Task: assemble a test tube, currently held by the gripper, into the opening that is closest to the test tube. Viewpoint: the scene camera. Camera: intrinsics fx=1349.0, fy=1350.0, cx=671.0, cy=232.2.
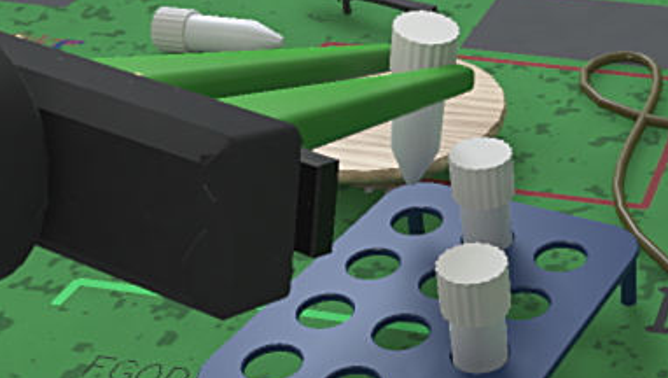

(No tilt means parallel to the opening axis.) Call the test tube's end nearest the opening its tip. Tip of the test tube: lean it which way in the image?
Right
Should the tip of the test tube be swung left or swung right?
It should be swung right.
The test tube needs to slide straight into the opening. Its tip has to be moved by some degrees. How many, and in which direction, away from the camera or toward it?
5 degrees, toward the camera.
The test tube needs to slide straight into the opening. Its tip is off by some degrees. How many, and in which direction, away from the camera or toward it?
5 degrees, away from the camera.
